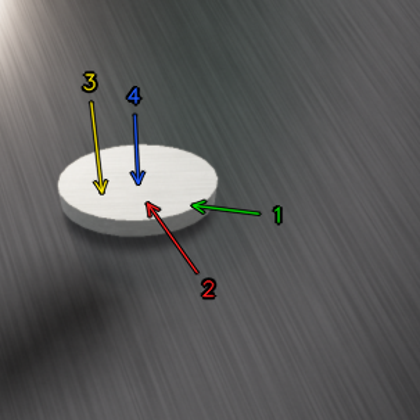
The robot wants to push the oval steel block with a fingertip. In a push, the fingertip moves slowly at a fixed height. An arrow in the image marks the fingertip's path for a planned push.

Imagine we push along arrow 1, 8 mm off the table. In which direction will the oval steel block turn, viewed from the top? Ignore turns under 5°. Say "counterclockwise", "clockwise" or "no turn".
no turn
